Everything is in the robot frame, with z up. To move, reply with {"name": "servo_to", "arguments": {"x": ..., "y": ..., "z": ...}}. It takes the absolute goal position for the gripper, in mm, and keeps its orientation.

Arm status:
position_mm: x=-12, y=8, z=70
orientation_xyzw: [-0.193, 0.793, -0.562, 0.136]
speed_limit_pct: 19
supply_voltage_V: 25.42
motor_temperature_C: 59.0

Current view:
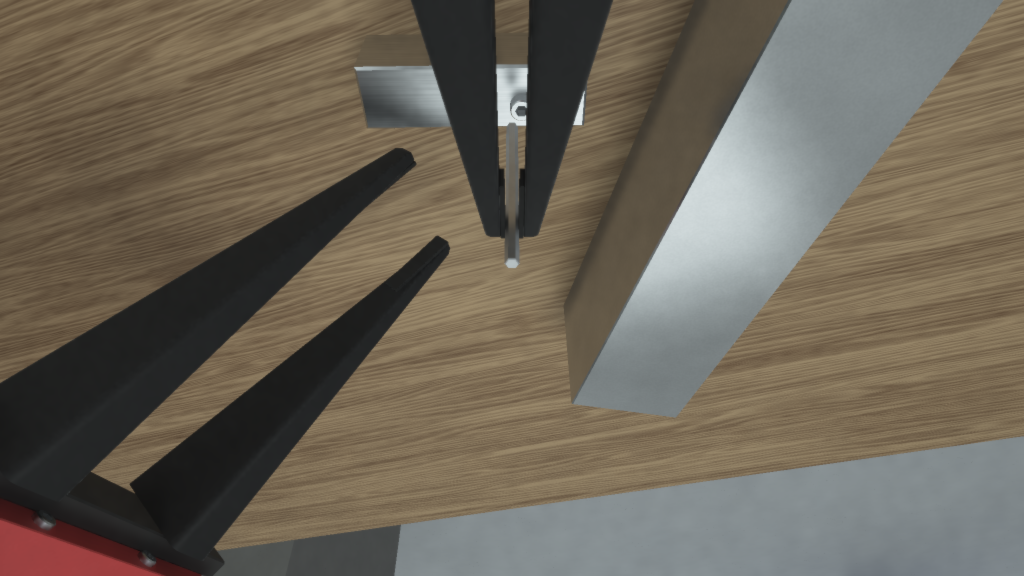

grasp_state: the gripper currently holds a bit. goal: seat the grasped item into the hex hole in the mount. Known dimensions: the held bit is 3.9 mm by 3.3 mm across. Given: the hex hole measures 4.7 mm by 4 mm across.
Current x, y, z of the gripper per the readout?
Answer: x=-12, y=8, z=70
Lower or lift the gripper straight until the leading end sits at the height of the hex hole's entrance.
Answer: {"name": "servo_to", "arguments": {"x": -12, "y": 8, "z": 59}}
